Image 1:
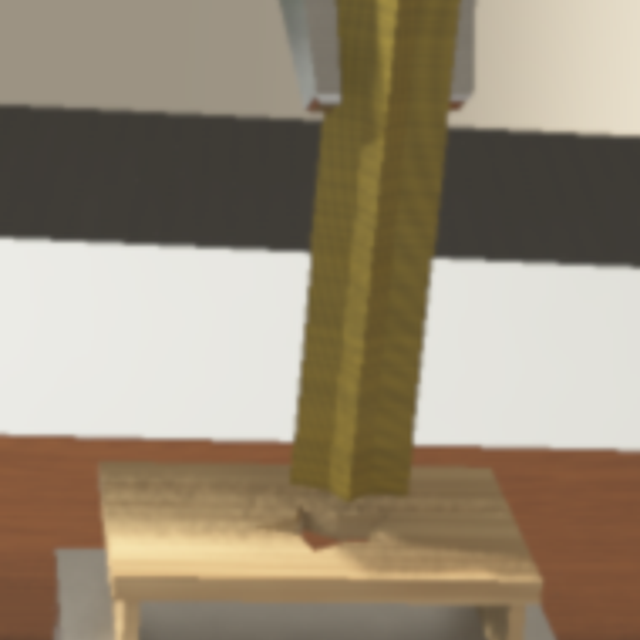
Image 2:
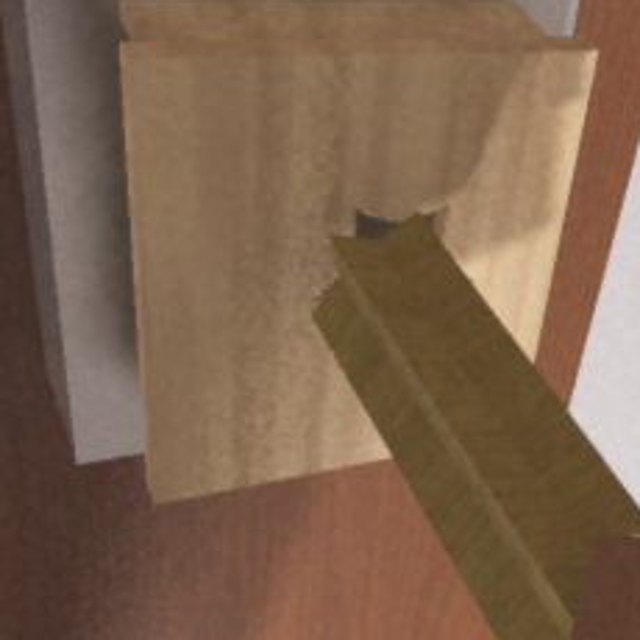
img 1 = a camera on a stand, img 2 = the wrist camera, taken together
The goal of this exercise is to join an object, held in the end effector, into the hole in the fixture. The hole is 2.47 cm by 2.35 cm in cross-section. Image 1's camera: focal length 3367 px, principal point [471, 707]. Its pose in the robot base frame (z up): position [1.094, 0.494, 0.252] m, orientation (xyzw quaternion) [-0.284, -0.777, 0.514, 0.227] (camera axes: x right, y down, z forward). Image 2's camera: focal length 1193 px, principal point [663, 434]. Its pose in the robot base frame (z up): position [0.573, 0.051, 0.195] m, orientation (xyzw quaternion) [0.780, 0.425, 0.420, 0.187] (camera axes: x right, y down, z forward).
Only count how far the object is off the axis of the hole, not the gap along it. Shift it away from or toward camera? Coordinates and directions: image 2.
Away

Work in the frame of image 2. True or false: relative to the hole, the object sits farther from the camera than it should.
False

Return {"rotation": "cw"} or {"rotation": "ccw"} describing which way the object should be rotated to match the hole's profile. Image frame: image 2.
{"rotation": "cw"}

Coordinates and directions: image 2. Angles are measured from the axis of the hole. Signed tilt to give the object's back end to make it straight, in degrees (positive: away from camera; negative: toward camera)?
+2.6°

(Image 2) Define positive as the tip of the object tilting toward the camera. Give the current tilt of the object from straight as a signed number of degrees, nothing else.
-2.6

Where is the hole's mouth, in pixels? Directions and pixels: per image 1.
[331, 527]

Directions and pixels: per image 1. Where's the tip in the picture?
[349, 484]

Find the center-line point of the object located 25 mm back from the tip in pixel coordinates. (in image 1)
[362, 356]

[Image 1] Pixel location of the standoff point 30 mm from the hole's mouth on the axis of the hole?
[338, 373]

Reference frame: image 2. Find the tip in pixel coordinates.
[380, 276]

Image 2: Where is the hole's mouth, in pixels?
[400, 267]

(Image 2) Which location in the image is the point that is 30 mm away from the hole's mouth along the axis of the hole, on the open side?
[477, 386]

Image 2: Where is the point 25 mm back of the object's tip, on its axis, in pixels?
[445, 373]

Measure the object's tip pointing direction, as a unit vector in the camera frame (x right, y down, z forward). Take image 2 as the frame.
[-0.50, -0.61, 0.61]

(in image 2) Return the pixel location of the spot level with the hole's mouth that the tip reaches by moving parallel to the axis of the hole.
[365, 251]

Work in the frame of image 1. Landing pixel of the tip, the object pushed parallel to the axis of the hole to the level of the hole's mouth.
[347, 517]

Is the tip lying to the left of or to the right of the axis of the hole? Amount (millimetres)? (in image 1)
3 mm right

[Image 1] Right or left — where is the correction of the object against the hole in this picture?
Left
